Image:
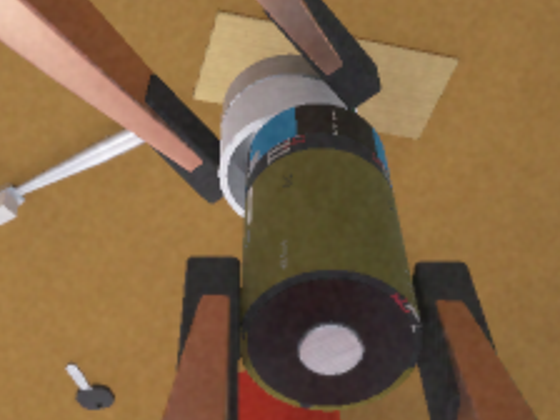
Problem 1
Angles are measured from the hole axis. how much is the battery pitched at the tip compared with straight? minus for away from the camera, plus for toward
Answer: -4°

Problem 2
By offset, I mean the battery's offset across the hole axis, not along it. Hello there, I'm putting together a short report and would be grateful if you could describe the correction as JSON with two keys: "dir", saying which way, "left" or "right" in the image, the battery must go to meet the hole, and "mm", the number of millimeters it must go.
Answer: {"dir": "left", "mm": 4.6}

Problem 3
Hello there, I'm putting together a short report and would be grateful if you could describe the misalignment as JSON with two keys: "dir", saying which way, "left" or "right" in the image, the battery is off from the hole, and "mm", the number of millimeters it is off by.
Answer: {"dir": "right", "mm": 4.6}

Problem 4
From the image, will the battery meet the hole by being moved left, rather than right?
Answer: Yes

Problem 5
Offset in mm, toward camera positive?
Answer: 7.7 mm
